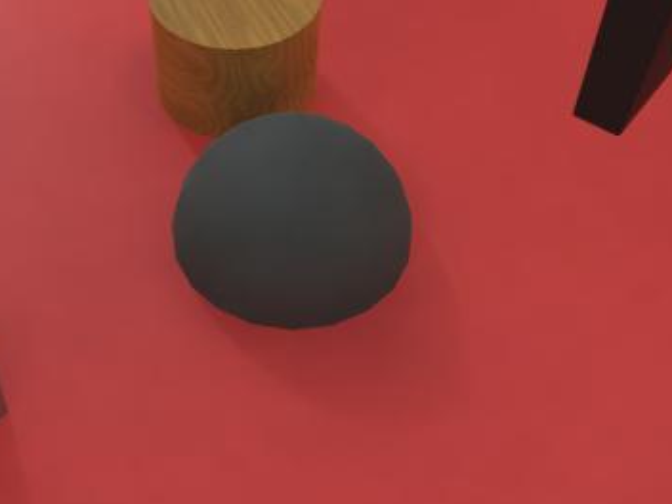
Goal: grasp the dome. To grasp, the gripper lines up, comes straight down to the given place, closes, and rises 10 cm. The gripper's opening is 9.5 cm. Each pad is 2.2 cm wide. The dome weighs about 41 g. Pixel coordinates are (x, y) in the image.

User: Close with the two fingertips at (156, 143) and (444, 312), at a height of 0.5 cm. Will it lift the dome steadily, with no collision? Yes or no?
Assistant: Yes
